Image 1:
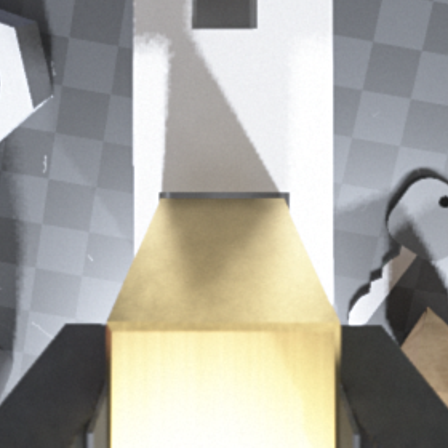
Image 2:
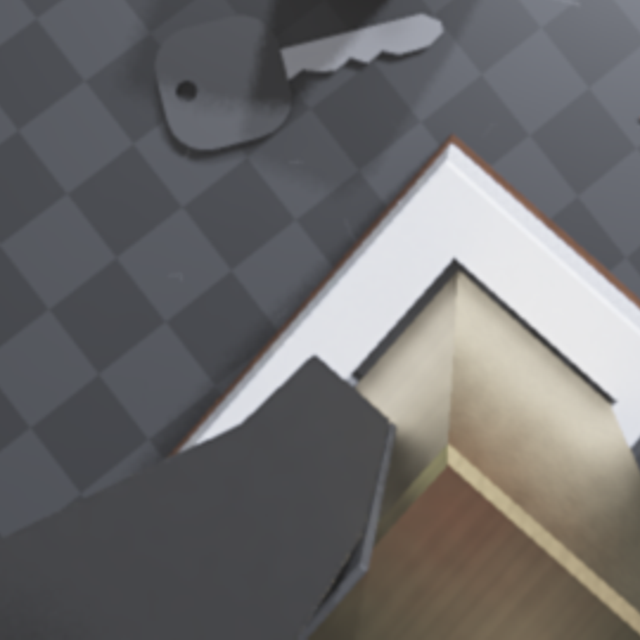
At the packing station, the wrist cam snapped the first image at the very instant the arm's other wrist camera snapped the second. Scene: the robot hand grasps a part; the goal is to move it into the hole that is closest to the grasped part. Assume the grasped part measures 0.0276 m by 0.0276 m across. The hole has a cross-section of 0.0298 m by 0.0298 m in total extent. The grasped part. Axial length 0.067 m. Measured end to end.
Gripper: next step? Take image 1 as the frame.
It's lined up and straight, so push it straight in.
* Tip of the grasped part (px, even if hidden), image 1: (222, 258)
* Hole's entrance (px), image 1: (224, 258)
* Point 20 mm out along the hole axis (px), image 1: (224, 291)
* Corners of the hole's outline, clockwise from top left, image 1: (158, 192), (290, 192), (290, 324), (158, 323)
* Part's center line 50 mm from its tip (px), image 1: (222, 370)
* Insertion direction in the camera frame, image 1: [0.01, -0.01, 1.00]
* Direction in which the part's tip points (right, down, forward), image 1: [0.01, -0.01, 1.00]
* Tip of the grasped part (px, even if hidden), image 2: (467, 412)
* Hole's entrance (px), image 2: (463, 410)
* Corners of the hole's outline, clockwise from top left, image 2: (454, 256), (618, 401), (473, 563), (310, 418)
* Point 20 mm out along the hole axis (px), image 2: (463, 466)
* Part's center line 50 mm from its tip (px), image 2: (465, 600)
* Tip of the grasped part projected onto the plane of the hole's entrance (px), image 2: (467, 412)
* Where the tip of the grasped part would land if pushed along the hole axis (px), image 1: (222, 258)
